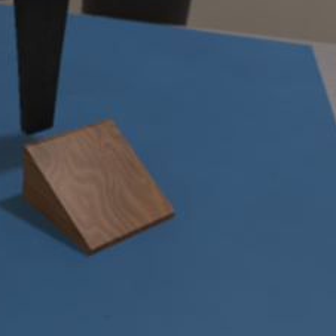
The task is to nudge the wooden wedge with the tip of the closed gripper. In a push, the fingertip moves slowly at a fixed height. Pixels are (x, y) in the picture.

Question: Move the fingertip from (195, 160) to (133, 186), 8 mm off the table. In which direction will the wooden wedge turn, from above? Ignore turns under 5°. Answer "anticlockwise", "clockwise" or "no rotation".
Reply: clockwise
